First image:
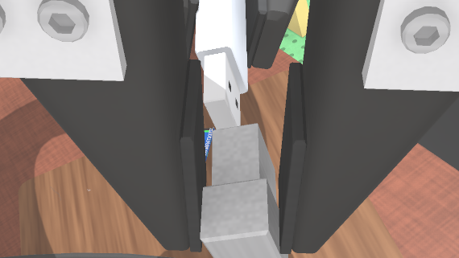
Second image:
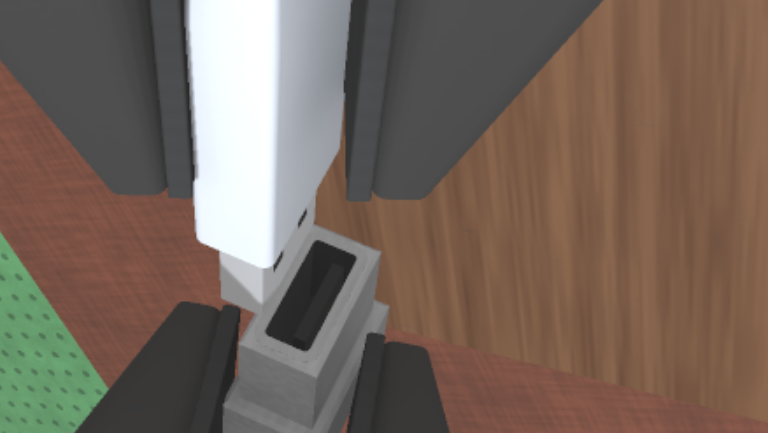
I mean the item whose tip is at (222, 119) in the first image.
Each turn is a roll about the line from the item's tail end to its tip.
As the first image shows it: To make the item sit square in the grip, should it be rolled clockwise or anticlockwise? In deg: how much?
clockwise, 25.2°
